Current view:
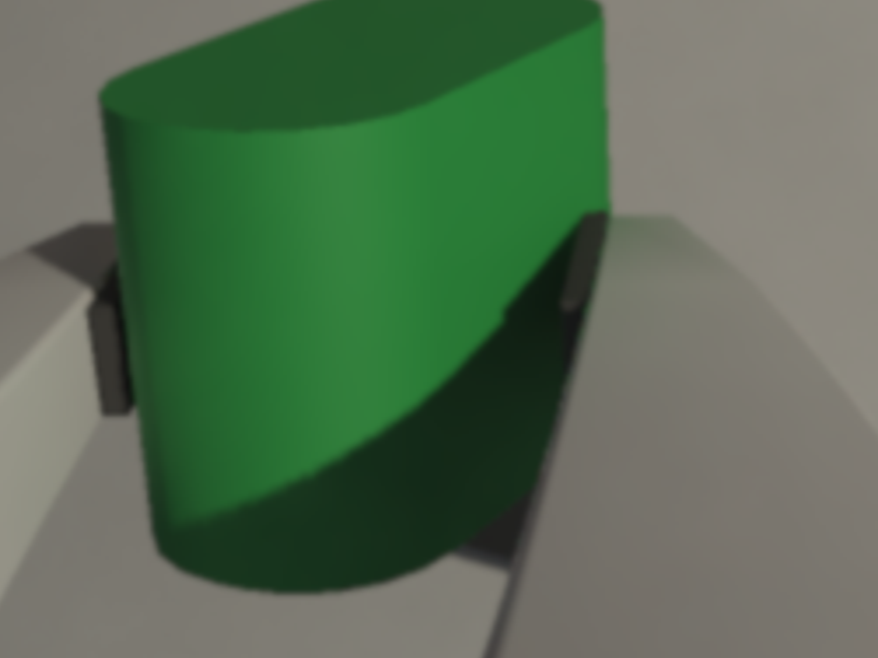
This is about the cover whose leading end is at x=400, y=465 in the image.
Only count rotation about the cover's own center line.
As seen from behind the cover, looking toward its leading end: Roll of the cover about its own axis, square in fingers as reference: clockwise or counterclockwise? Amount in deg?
23° clockwise

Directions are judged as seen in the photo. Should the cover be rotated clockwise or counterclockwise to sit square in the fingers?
Counterclockwise
